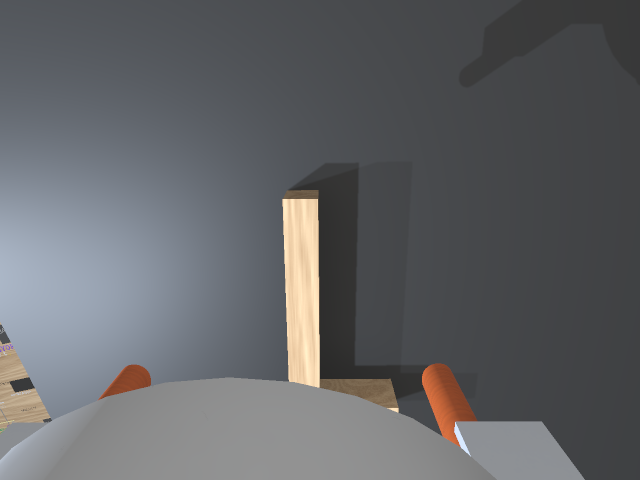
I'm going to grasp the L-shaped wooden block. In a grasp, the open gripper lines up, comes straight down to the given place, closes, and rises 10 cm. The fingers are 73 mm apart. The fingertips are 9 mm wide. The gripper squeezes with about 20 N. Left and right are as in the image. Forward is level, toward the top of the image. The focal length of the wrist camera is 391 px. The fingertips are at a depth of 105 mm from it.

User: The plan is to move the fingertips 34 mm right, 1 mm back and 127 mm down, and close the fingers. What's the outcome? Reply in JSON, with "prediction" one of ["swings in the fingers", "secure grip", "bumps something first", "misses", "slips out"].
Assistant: {"prediction": "bumps something first"}

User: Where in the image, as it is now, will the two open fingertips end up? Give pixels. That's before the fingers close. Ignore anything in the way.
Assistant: (301, 244) and (426, 243)

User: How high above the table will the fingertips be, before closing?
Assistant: 22 mm

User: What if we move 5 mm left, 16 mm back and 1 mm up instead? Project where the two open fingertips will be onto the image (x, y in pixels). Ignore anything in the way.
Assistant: (140, 429) and (401, 428)

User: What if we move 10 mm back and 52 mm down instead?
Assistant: (207, 320) and (388, 319)

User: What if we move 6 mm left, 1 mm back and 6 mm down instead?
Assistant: (138, 368) and (394, 367)

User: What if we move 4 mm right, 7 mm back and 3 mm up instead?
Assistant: (164, 405) and (437, 405)

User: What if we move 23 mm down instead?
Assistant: (180, 334) and (404, 334)

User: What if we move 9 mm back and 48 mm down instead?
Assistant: (205, 322) and (390, 322)

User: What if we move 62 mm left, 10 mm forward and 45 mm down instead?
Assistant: (32, 280) and (228, 279)
